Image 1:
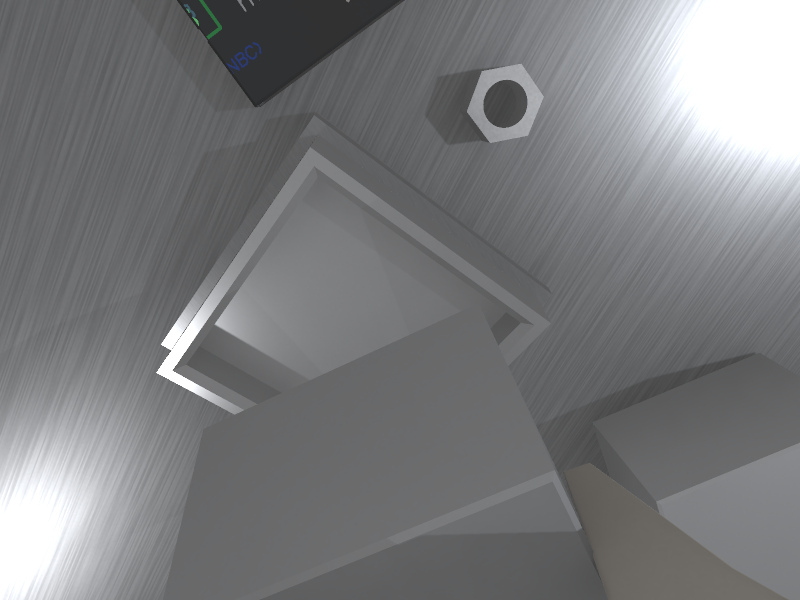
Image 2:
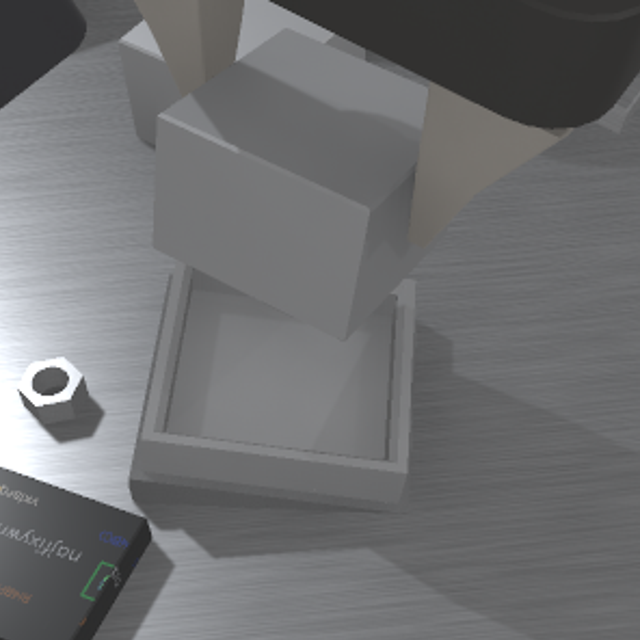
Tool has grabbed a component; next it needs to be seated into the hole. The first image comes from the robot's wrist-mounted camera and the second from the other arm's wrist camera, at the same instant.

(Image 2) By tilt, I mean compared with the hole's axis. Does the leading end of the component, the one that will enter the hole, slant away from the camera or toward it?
toward
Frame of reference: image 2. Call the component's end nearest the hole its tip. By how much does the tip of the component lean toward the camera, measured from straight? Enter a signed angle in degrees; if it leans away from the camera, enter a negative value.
8°
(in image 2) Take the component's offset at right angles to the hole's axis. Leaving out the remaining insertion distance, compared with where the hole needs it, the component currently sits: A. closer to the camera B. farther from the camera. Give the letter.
B
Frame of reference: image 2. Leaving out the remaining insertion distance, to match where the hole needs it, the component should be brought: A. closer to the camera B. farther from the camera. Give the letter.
A
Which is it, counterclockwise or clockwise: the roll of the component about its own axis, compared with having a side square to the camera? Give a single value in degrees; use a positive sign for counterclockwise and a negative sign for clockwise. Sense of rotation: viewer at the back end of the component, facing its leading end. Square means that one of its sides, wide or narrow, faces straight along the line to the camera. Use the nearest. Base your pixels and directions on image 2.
-26
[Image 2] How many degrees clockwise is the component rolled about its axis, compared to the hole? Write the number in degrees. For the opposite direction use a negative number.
27
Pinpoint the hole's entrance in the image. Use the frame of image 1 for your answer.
(350,348)
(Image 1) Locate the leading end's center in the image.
(400,456)
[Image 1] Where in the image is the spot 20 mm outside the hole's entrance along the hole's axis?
(345,399)
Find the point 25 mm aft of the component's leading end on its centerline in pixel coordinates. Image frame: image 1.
(419,570)
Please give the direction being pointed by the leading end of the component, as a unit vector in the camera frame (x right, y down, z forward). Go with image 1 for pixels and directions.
[-0.13, -0.53, 0.84]
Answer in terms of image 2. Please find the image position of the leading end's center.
(304,243)
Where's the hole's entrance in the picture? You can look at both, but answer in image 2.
(287,354)
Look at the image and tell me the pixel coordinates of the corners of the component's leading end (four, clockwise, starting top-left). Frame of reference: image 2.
(156,249), (270,158), (441,236), (342,341)
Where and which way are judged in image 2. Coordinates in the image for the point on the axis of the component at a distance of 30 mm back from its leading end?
(319,139)
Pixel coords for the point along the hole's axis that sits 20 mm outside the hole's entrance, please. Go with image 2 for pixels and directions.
(294,303)
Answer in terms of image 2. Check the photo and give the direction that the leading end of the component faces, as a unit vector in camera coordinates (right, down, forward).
[-0.14, 0.65, 0.75]
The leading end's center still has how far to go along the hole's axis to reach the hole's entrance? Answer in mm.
27 mm
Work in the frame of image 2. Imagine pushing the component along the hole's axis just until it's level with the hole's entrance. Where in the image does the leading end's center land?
(294,314)
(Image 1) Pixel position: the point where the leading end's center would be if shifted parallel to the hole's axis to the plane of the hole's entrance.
(398,380)
